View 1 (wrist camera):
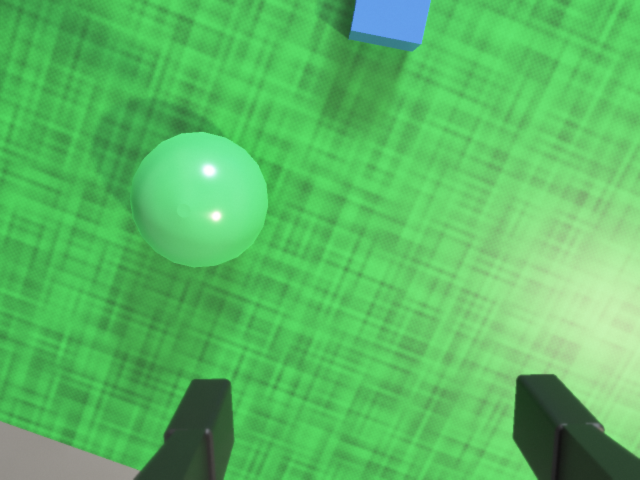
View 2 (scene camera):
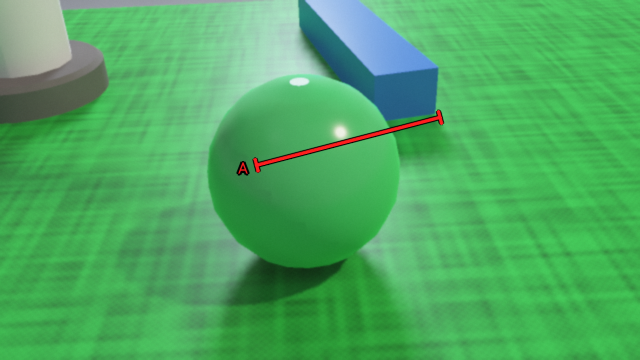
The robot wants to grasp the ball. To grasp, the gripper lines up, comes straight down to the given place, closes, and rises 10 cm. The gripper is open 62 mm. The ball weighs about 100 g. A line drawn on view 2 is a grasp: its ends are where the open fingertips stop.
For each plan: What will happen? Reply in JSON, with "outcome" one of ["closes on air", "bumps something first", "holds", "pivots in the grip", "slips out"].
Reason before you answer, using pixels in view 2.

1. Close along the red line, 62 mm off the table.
Open fingertips: [256, 165] and [439, 117]
Way in: clear.
Between the pads: nothing. They close 6 mm to the side of it.
Answer: {"outcome": "closes on air"}
